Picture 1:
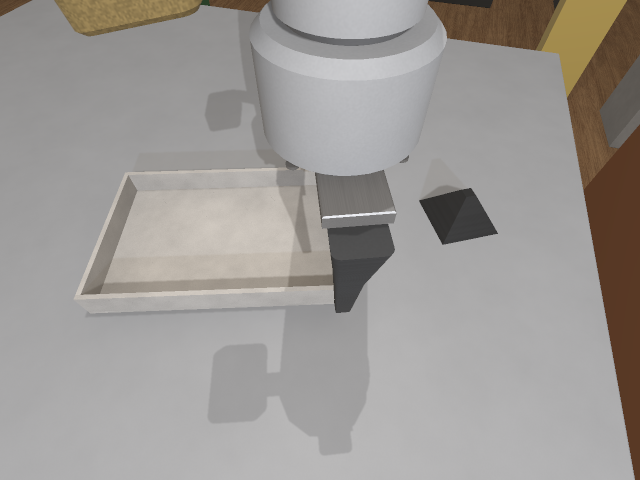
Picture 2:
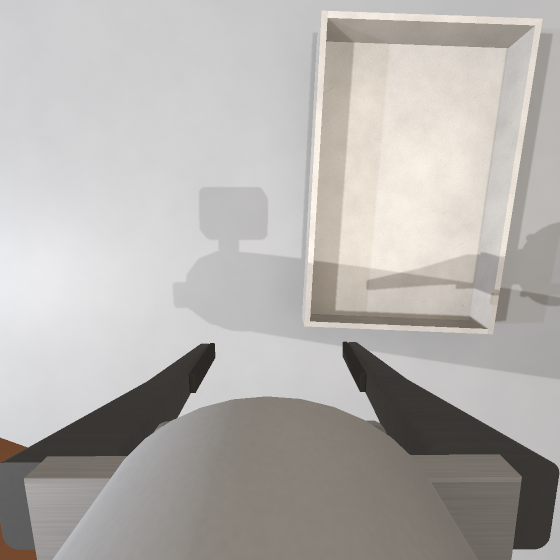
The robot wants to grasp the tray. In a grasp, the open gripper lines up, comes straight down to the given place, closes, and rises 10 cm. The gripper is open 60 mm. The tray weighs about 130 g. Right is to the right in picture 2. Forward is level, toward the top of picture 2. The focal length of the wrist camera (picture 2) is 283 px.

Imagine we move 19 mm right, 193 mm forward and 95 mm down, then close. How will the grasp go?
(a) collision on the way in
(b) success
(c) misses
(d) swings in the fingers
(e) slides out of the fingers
a
